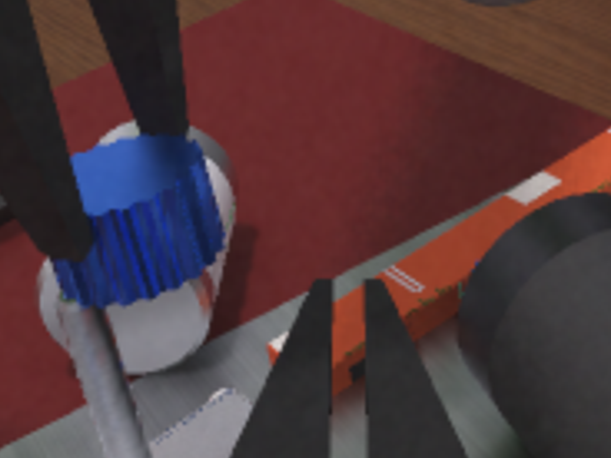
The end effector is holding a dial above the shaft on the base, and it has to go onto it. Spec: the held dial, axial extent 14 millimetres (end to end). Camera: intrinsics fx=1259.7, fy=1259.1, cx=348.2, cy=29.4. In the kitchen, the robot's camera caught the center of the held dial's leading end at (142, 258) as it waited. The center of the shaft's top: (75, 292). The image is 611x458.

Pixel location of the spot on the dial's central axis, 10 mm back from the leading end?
(124, 197)

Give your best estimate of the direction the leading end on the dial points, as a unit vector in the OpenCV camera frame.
[0.20, 0.92, 0.34]

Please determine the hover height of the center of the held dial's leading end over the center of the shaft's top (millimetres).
3.6

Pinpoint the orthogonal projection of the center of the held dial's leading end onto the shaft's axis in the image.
(69, 272)

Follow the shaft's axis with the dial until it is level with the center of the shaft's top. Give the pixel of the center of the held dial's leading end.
(148, 278)

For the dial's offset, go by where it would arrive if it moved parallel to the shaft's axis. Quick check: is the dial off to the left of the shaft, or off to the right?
It's off to the right.

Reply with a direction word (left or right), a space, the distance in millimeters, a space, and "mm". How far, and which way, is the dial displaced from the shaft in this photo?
right 10.3 mm

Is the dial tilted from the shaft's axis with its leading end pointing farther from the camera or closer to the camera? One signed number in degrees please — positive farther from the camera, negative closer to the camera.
-7.5

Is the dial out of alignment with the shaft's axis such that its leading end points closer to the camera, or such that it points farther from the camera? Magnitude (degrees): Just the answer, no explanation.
7.5° closer
